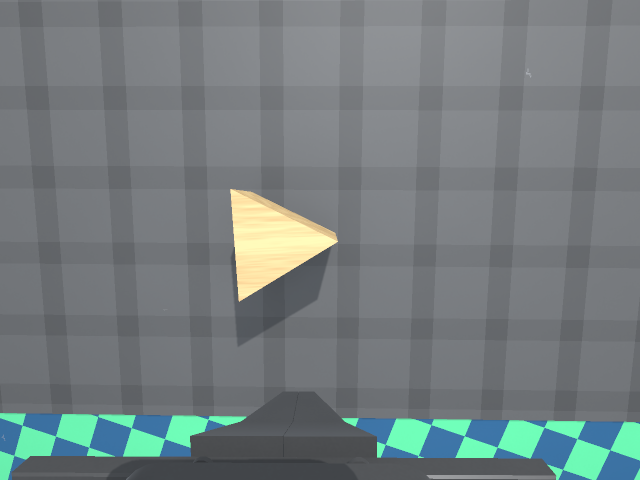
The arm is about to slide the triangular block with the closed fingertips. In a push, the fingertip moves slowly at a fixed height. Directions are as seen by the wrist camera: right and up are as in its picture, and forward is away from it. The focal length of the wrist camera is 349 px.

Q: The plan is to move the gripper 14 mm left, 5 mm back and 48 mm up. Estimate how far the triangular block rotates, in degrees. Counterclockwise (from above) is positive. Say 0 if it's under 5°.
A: -27
